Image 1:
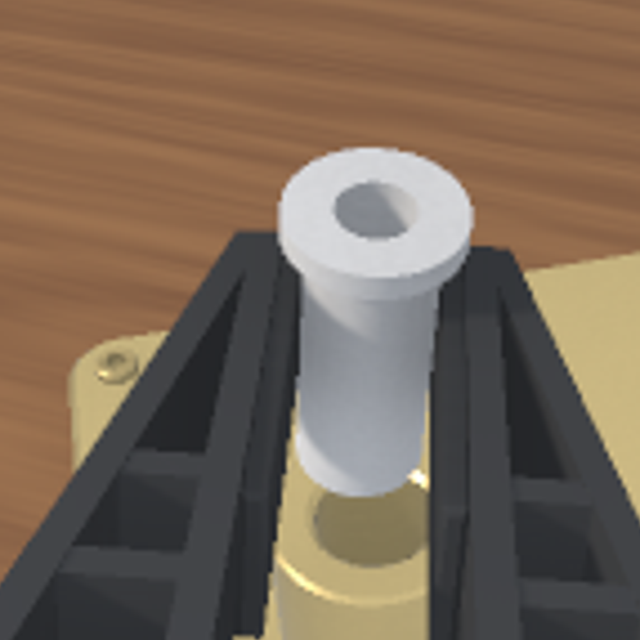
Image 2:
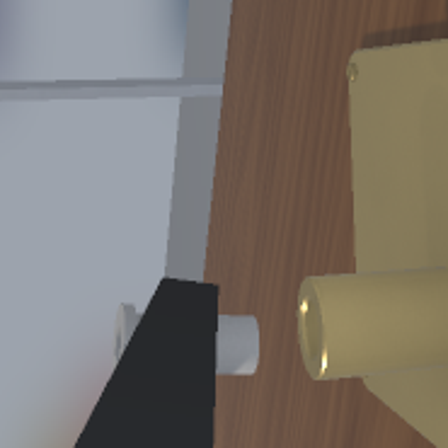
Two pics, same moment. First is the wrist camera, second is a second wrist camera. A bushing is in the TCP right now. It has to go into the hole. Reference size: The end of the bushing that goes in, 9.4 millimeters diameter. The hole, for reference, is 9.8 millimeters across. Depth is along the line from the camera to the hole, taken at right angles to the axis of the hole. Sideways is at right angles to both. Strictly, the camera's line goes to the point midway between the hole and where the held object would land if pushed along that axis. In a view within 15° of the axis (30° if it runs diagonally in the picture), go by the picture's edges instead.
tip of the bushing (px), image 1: (359,446)
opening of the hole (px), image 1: (374,512)
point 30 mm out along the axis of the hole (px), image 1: (352,234)
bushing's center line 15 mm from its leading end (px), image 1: (369,303)
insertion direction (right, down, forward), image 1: [0.05, 0.77, 0.64]
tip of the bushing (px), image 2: (251,344)
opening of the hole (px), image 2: (309,327)
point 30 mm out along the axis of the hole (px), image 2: (146,342)
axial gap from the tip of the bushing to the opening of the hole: 11.7 mm
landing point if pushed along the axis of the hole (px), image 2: (315,338)
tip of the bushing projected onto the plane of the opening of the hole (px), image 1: (367,546)
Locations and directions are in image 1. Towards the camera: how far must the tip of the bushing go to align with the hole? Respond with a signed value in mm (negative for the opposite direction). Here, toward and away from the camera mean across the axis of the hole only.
-3.3
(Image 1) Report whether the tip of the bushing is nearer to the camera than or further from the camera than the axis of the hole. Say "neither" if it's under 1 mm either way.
nearer
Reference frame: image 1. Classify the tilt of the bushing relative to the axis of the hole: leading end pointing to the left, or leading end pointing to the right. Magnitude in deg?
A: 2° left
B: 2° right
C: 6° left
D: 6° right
C
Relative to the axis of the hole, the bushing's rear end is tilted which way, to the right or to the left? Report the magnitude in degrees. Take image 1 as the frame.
6° right
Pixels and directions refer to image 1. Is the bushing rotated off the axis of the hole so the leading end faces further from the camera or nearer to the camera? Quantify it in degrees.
1° further
